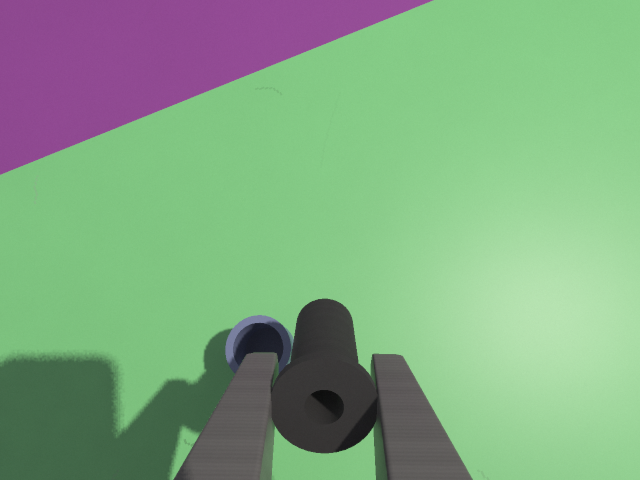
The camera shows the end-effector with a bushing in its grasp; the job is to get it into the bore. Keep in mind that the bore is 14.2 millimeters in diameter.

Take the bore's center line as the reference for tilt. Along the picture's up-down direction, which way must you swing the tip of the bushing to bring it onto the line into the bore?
Downward

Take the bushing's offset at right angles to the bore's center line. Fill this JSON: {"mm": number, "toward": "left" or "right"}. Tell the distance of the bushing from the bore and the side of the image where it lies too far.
{"mm": 18.7, "toward": "right"}

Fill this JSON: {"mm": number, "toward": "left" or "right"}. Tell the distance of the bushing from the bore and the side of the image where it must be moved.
{"mm": 18.7, "toward": "left"}

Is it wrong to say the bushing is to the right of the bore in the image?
No

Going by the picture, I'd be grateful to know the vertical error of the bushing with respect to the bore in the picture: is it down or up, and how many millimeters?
Up, 4.5 mm

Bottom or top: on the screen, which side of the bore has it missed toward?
top

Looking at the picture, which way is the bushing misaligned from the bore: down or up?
Up
